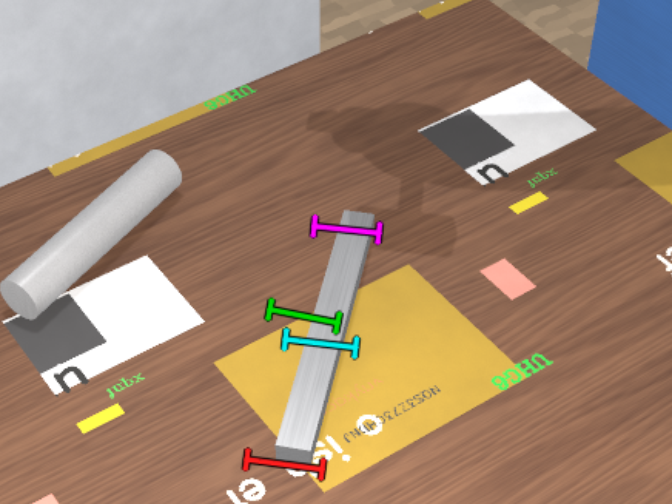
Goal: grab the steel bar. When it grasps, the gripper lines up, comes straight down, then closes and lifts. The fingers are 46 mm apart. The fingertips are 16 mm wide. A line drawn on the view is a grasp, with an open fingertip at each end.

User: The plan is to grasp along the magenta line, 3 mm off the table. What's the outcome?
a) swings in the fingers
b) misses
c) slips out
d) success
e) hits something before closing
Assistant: a
